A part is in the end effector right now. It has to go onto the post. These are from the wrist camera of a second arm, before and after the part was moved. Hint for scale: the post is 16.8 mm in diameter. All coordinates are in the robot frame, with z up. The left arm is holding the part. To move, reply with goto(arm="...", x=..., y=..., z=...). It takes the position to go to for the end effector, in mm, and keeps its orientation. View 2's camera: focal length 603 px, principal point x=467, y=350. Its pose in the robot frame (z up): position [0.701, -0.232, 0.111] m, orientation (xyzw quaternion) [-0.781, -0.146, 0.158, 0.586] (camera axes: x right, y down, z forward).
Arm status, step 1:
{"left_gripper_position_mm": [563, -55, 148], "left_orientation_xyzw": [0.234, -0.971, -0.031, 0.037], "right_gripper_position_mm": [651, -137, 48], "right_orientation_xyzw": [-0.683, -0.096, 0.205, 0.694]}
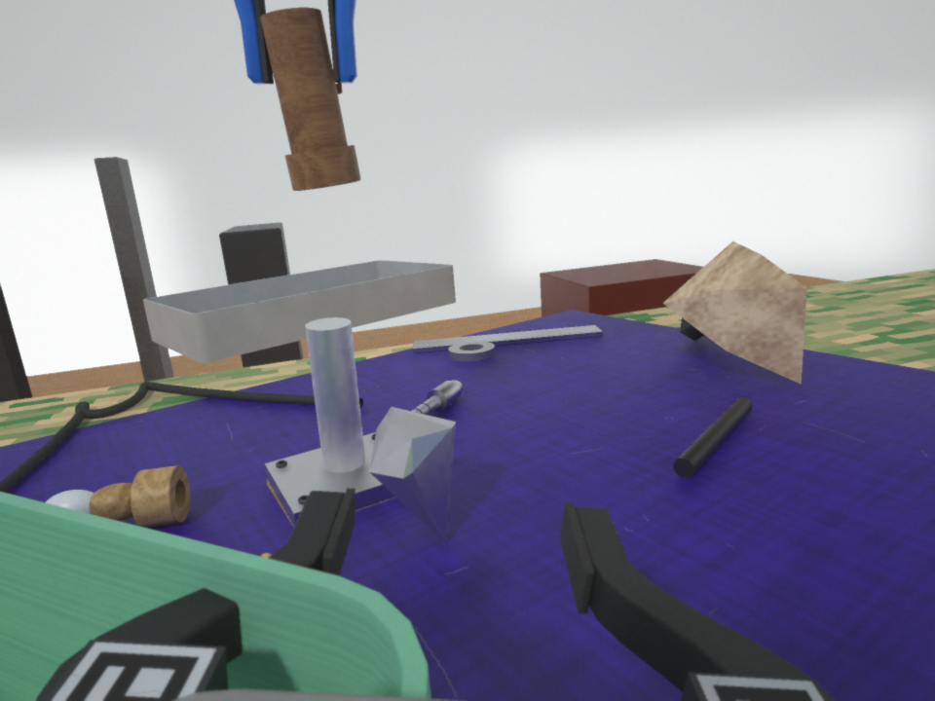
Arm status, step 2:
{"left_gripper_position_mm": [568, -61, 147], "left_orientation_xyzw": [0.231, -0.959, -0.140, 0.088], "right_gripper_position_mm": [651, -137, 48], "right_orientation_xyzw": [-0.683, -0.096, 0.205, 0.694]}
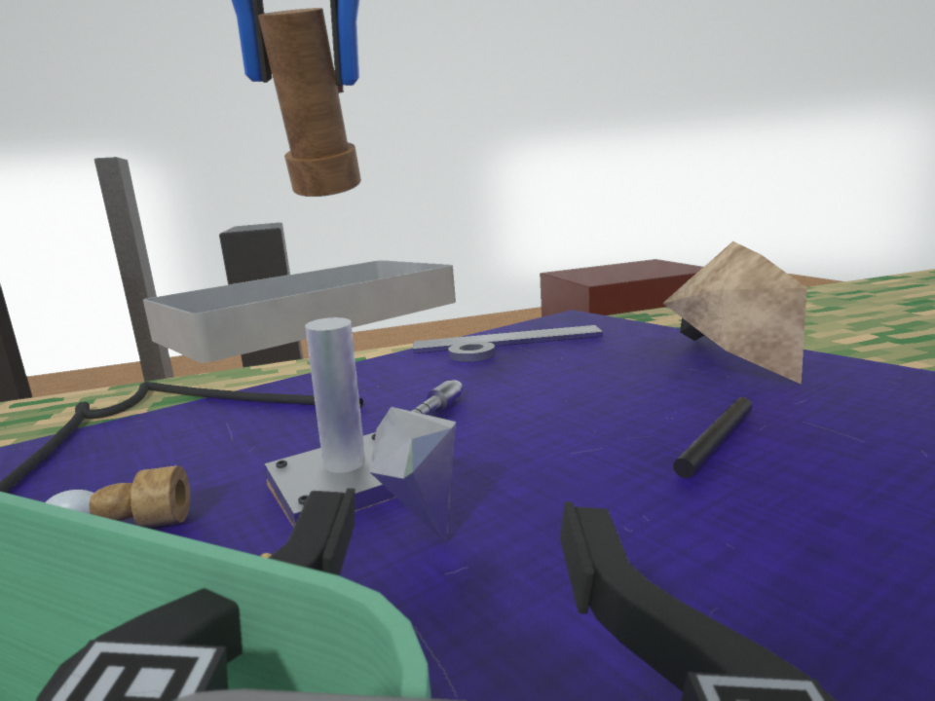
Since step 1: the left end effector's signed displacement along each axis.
[5, -6, -1]
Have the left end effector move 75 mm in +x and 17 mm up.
goto(arm="left", x=643, y=-61, z=164)
